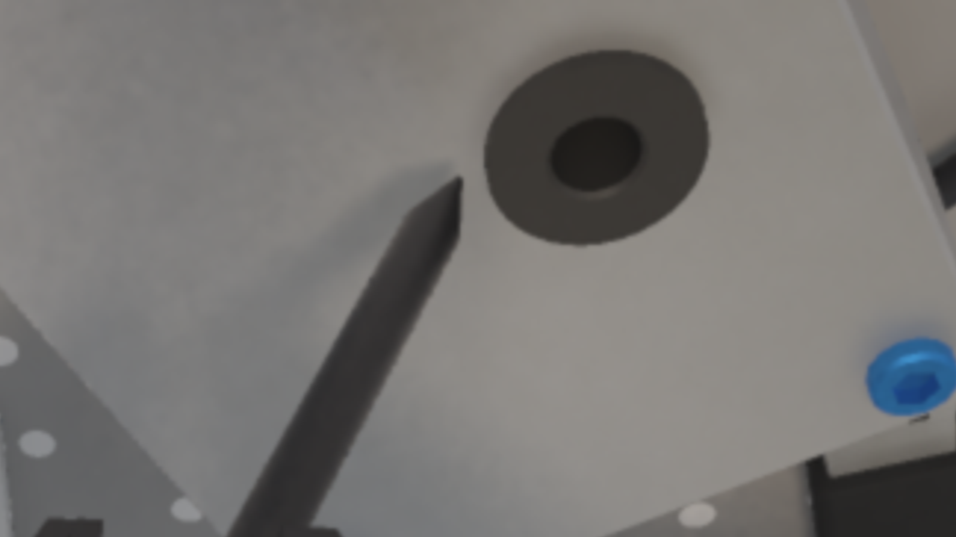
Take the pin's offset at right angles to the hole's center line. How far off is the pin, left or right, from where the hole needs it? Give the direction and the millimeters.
8.8 mm left

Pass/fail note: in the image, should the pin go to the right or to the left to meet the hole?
To the right

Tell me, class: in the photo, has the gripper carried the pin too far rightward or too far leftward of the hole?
It has carried it too far leftward.

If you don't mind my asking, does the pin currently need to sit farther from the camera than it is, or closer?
farther

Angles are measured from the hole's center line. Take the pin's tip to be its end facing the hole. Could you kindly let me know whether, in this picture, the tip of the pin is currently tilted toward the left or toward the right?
The tip is tilted toward the right.

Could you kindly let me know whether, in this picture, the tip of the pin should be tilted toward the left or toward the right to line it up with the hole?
The tip should be tilted toward the left.

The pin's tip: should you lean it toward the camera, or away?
toward
